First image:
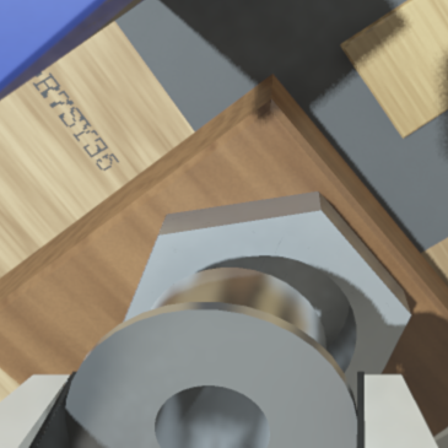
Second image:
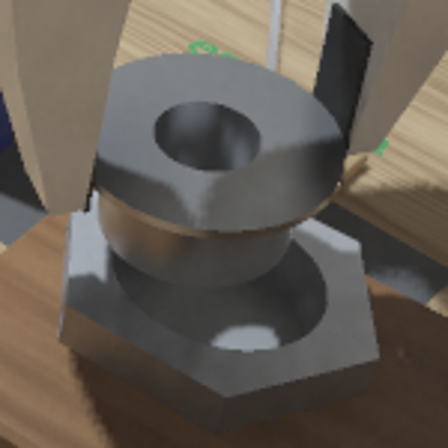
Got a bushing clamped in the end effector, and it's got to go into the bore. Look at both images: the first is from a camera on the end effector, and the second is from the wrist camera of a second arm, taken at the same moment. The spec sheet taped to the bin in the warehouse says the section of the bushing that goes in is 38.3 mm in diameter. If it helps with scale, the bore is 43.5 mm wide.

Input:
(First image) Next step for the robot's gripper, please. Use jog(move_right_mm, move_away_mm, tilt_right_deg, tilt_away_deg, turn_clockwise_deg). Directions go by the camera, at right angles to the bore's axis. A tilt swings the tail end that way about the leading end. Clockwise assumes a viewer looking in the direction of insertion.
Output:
jog(5.6, 5.9, 7, -3, 0)
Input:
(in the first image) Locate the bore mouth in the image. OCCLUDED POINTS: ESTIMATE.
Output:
(261, 340)
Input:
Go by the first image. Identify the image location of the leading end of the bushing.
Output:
(235, 345)
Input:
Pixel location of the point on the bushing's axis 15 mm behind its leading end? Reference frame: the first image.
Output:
(219, 402)
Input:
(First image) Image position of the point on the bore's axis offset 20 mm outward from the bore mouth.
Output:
(258, 407)
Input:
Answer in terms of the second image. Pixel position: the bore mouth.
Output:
(219, 272)
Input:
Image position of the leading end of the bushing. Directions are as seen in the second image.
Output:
(193, 217)
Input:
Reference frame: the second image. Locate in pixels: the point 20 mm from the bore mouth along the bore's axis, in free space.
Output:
(242, 194)
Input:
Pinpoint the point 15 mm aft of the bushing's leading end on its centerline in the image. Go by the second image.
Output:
(203, 161)
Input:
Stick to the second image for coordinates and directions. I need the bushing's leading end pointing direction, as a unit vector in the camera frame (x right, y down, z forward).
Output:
[-0.02, 0.78, 0.63]
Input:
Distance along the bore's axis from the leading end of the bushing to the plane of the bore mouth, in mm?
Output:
9.5 mm
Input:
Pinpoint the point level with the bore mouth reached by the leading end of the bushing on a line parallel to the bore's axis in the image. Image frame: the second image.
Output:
(183, 253)
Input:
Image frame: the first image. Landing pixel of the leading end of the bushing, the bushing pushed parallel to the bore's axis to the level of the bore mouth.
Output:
(238, 317)
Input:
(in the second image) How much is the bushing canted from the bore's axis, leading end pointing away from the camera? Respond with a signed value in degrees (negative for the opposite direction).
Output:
6
